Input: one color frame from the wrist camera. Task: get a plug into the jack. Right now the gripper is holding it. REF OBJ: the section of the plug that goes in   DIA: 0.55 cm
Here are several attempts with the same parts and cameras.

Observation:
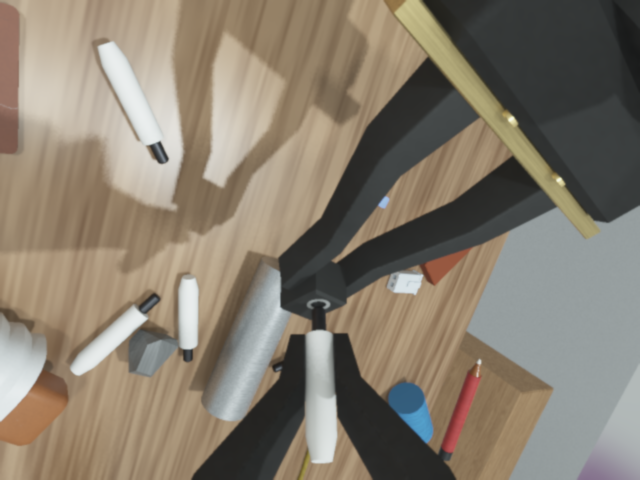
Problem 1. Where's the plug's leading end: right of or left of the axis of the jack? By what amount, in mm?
0 mm
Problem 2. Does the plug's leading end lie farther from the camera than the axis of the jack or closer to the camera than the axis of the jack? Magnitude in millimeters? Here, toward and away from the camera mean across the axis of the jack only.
0 mm
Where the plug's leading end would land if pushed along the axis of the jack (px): x=318, y=304

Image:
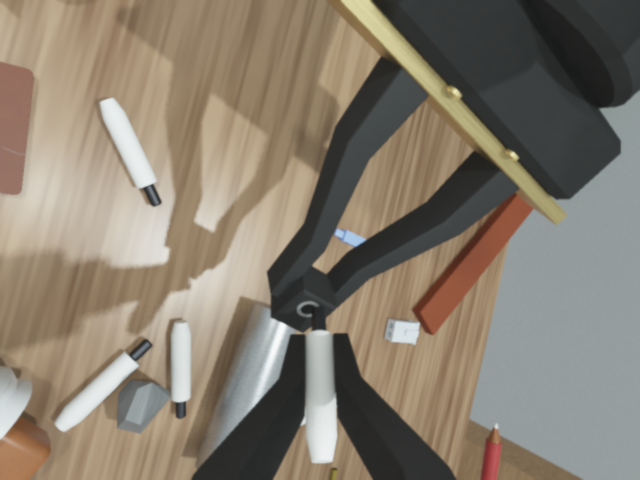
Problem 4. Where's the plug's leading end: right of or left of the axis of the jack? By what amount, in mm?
Right, 4 mm
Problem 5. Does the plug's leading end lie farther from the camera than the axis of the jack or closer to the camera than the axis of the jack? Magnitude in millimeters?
Closer, 2 mm
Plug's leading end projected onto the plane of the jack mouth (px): x=318, y=305

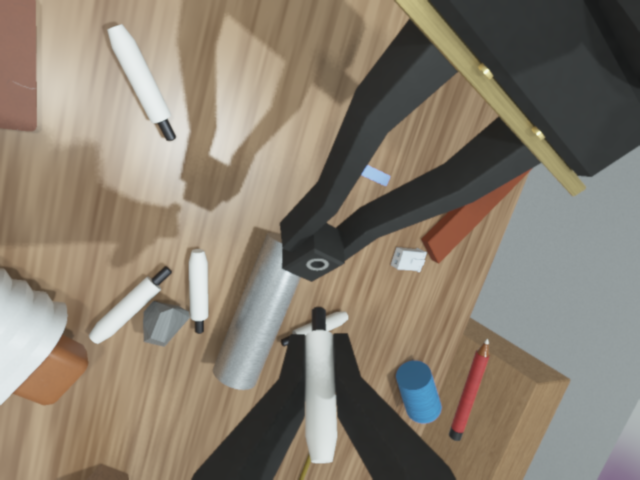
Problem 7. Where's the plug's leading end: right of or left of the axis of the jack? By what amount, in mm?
0 mm
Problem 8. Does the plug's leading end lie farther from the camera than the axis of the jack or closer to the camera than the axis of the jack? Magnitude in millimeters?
0 mm
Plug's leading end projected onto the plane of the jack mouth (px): x=317, y=264
